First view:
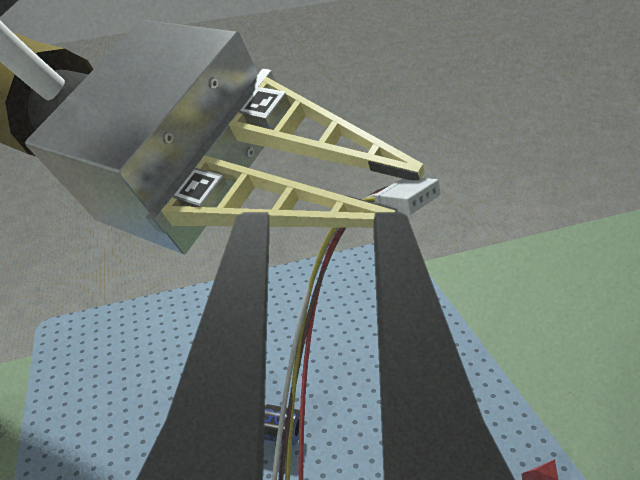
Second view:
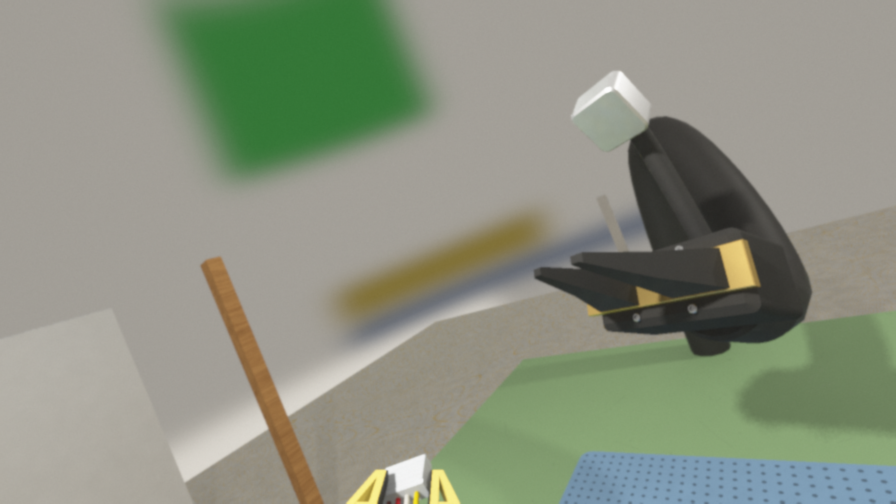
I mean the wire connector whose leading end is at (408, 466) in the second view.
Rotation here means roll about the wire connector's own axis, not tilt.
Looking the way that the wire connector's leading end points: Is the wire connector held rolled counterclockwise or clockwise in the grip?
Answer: Counterclockwise
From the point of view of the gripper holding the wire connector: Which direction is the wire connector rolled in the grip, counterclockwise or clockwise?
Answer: Counterclockwise
